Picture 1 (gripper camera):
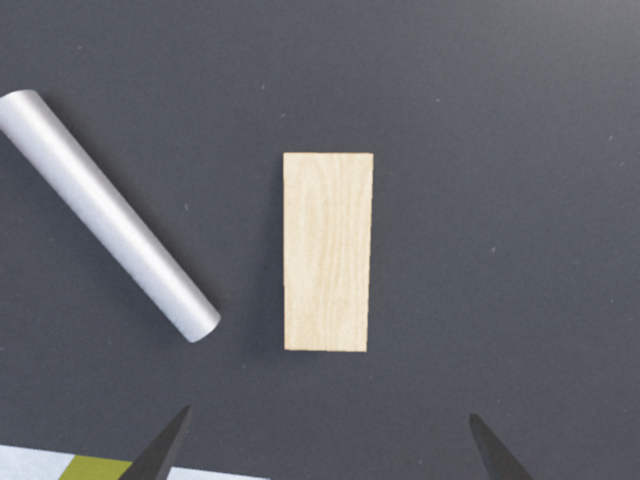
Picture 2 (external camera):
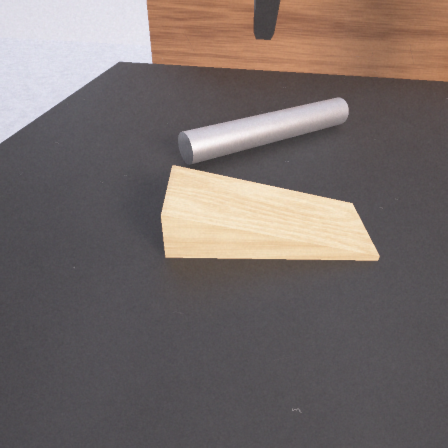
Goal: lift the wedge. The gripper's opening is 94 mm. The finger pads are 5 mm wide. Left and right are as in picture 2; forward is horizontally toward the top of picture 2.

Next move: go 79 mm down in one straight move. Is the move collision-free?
Yes
